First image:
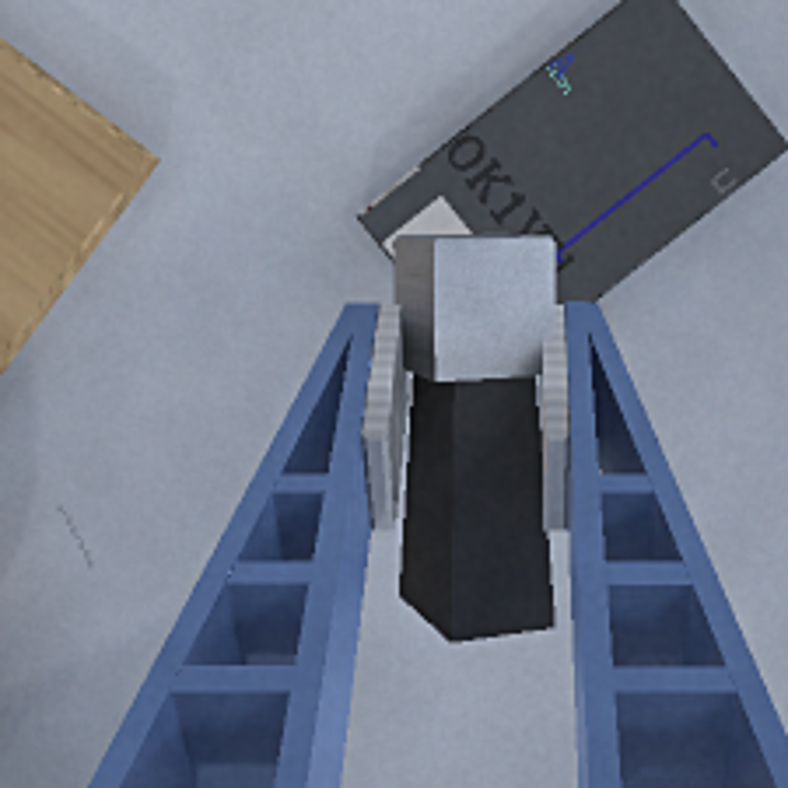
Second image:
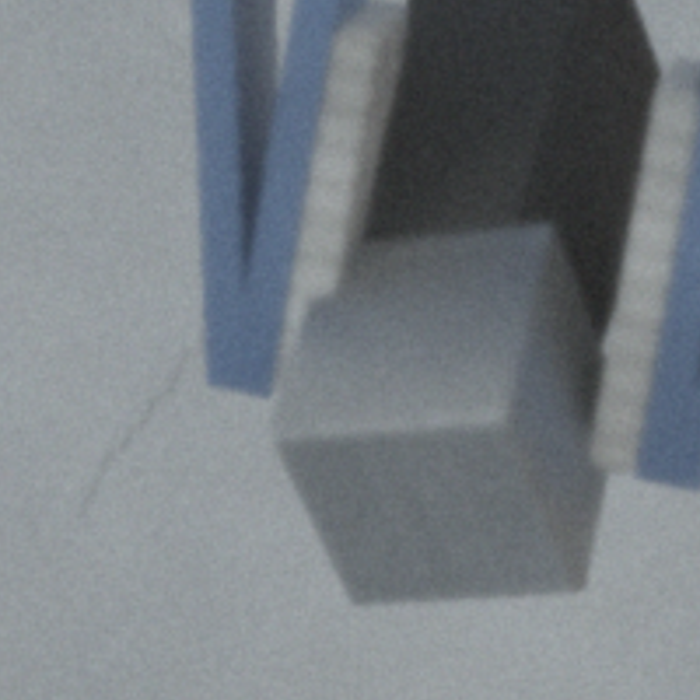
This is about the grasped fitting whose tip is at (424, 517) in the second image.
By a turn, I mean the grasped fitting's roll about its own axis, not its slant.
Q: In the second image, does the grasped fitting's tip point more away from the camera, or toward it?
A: Toward
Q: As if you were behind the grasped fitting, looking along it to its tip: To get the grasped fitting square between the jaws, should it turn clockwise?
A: No
